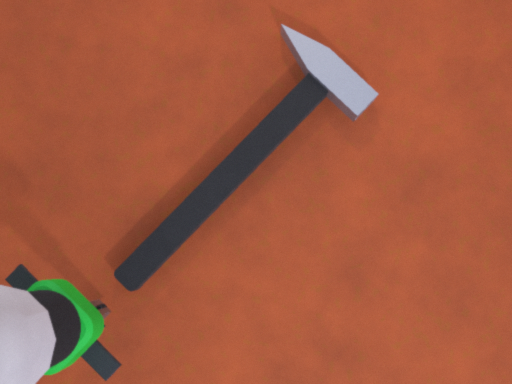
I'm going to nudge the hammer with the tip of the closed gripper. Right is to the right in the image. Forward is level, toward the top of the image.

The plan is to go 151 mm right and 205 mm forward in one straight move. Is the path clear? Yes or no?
No
